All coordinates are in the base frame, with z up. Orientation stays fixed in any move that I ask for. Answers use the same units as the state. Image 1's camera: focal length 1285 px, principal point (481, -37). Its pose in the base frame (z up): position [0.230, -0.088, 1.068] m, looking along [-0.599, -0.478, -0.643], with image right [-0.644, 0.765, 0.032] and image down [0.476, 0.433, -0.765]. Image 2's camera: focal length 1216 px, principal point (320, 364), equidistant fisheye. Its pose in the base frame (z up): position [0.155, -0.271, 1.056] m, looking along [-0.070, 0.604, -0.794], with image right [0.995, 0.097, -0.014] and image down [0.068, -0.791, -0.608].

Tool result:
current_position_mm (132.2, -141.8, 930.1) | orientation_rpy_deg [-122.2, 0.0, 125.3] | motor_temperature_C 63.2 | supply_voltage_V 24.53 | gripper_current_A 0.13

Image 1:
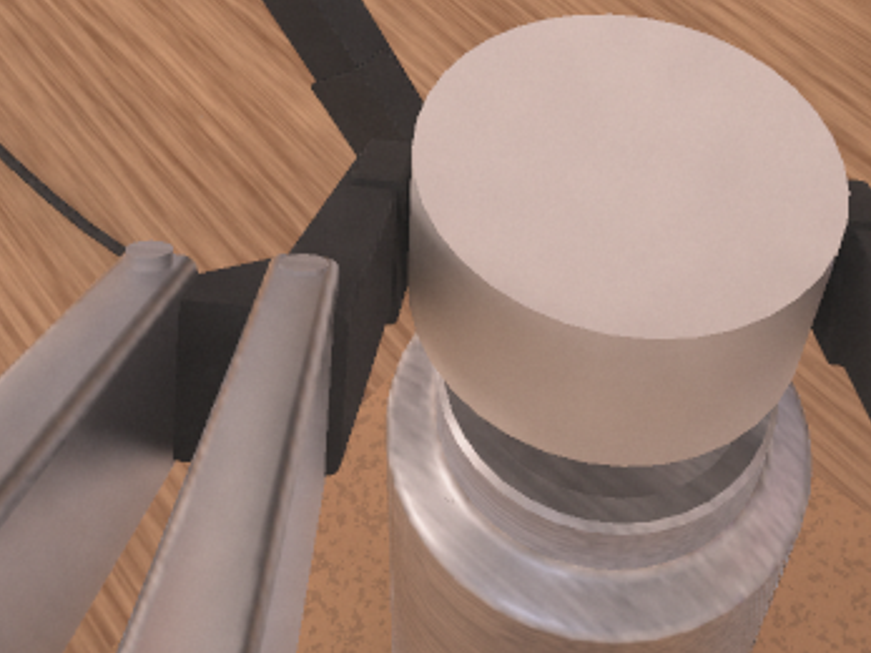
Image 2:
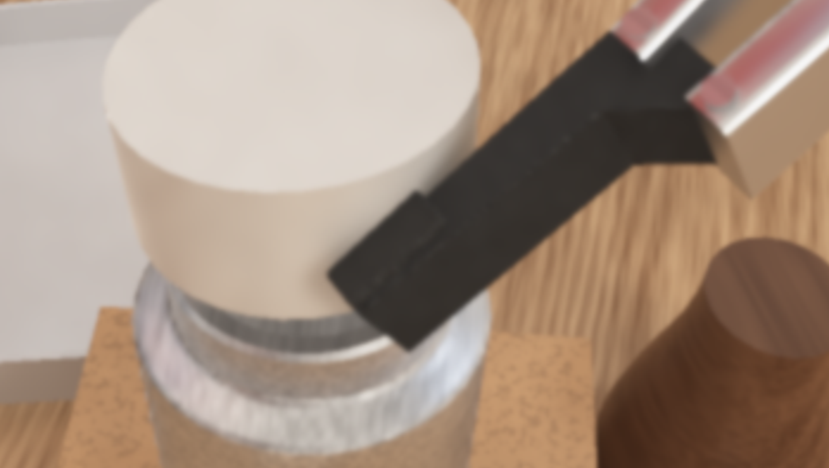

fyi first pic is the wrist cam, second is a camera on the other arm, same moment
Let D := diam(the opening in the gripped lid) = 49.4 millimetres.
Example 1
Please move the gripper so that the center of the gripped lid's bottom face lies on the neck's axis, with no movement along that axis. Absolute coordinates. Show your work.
Now at (132.2, -141.8, 930.1)
Move by (0.6, 2.5, 0.0)
x: 132.2 + 0.6 = 132.8
y: -141.8 + 2.5 = -139.3
z: 930.1 + 0.0 = 930.1
Final answer: (132.8, -139.3, 930.1)
